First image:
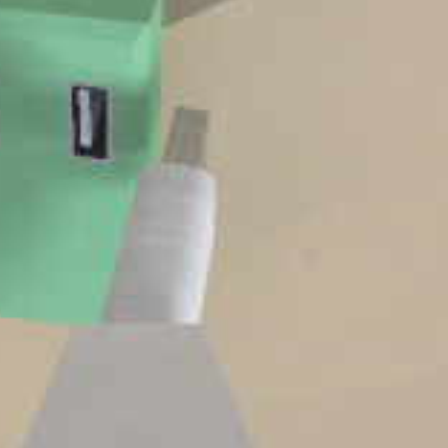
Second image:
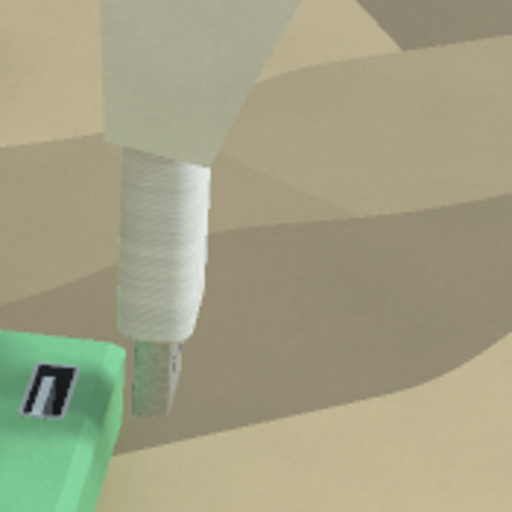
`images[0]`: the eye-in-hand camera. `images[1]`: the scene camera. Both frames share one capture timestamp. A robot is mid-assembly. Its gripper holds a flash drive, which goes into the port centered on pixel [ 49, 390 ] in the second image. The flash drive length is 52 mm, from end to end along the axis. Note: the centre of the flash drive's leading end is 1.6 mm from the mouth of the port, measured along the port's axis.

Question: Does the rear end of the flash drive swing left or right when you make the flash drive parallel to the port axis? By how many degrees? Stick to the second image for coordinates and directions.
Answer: right, 1°

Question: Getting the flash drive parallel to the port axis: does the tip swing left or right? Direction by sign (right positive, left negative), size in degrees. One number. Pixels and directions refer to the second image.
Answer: -1

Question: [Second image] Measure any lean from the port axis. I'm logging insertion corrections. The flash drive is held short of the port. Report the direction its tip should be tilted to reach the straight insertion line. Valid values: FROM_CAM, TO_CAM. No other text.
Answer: TO_CAM

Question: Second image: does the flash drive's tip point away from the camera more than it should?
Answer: yes

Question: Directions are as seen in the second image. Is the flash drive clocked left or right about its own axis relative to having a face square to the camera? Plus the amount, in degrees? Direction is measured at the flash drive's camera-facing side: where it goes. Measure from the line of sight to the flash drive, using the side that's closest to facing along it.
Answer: left, 7°

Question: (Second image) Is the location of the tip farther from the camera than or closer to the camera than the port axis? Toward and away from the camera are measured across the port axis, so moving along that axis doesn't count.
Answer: closer

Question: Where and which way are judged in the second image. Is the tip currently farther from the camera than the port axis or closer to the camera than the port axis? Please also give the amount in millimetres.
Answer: closer, 2 mm
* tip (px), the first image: (191, 142)
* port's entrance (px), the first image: (90, 122)
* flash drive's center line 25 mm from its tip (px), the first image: (158, 290)
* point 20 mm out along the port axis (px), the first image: (56, 229)
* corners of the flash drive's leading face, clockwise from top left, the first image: (175, 105), (210, 109), (206, 177), (173, 172)
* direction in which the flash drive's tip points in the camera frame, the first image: [0.19, -0.60, 0.78]
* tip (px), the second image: (157, 392)
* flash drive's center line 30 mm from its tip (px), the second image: (166, 180)
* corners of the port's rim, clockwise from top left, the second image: (39, 364), (76, 368), (59, 417), (22, 413)
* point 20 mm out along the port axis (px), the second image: (54, 251)
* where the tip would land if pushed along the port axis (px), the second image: (156, 402)
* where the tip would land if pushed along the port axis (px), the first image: (192, 134)
